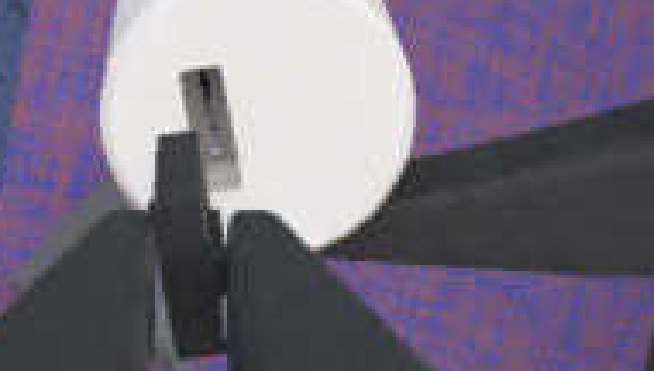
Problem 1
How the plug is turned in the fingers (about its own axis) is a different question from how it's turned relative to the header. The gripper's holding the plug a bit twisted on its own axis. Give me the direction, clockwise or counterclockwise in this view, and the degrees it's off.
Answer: Counterclockwise, 10°
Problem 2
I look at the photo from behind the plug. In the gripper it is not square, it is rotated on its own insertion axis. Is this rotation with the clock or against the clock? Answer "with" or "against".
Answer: against
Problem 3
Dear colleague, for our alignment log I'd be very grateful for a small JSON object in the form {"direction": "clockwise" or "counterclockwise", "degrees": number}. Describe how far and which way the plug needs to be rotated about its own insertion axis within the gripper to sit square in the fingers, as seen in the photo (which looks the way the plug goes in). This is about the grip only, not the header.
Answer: {"direction": "clockwise", "degrees": 10}
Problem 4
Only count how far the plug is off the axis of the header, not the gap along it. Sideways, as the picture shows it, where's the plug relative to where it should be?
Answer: Too far left
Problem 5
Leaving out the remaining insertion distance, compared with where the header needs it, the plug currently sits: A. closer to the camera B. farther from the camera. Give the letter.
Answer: B
